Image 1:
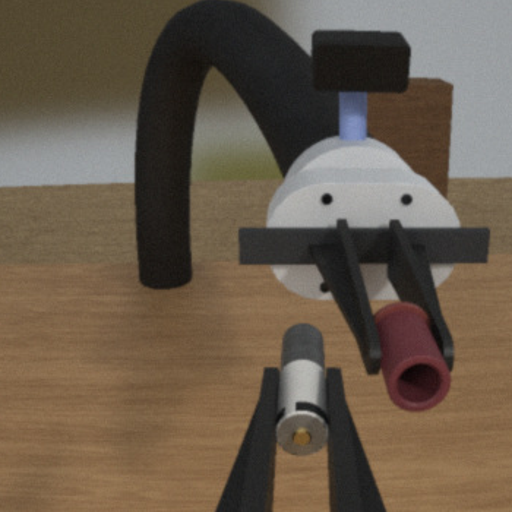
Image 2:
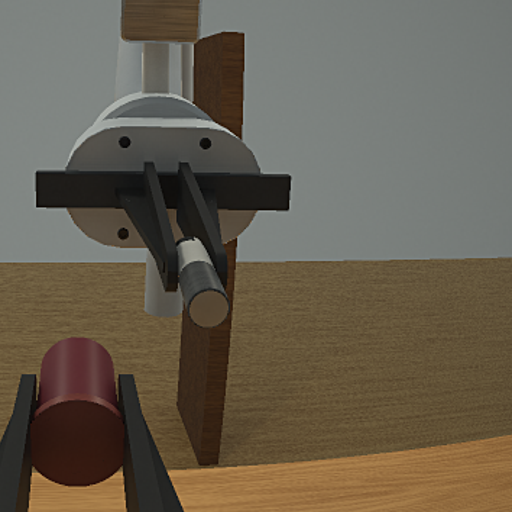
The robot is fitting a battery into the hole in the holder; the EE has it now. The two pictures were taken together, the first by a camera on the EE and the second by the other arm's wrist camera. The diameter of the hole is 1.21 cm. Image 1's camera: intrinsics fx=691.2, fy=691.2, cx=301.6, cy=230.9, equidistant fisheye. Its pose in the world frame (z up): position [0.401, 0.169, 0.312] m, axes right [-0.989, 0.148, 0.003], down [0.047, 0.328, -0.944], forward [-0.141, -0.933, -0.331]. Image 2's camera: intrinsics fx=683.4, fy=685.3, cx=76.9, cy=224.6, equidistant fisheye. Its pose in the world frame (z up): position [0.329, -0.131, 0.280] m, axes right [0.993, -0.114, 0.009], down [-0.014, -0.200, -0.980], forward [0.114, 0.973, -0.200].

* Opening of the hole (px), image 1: [419, 385]
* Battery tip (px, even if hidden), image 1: [302, 341]
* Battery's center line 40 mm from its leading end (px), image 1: [302, 424]
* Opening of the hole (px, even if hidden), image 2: [77, 369]
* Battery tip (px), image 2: [209, 309]
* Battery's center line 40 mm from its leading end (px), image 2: [189, 257]
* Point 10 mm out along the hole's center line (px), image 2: [77, 352]
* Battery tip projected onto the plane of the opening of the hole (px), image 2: [210, 312]
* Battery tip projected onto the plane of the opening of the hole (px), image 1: [302, 338]

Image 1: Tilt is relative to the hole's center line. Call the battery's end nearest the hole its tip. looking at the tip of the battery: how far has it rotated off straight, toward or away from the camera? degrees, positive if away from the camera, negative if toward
+2°

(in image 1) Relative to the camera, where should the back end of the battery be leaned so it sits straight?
Away from the camera

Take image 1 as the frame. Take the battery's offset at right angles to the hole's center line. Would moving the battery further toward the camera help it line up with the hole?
No

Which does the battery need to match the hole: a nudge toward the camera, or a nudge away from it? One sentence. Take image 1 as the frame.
It needs a nudge away from the camera.

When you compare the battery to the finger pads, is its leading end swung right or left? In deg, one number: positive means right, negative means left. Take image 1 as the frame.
0

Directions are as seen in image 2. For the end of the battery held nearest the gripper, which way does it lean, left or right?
right

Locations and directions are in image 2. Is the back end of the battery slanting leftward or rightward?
It slants rightward.
